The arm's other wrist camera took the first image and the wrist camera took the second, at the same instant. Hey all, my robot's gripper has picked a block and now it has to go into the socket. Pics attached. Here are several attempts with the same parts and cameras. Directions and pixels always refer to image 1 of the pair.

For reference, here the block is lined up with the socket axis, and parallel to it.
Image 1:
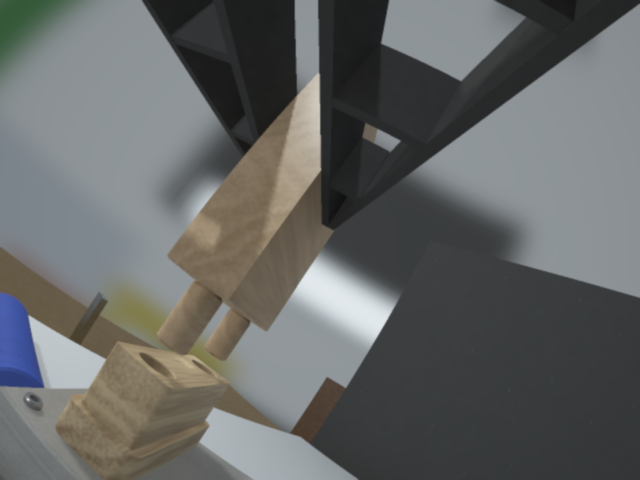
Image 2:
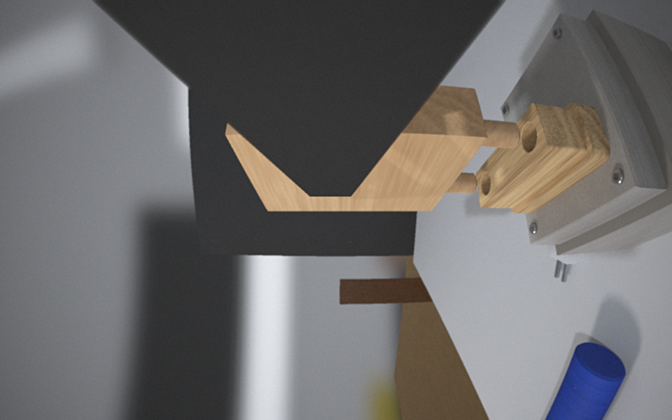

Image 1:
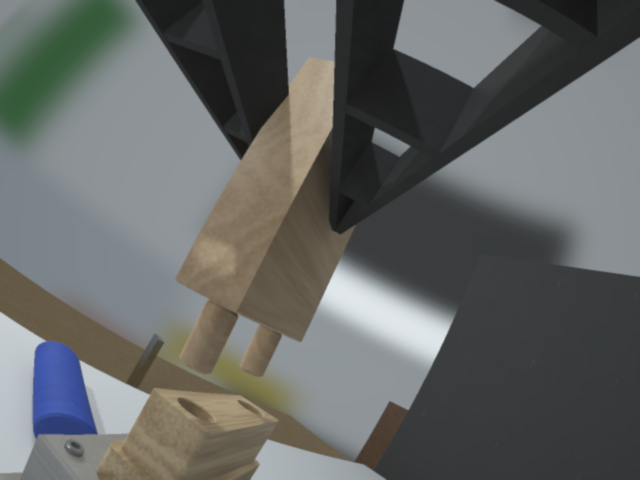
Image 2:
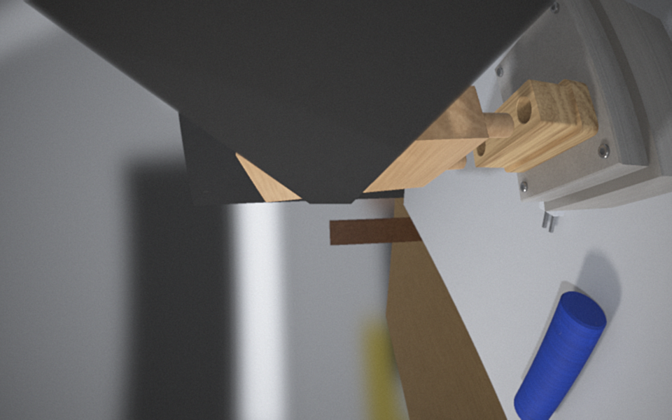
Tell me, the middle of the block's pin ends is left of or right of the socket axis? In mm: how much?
left, 5 mm

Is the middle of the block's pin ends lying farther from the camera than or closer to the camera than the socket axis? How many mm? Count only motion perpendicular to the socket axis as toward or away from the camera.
farther, 2 mm
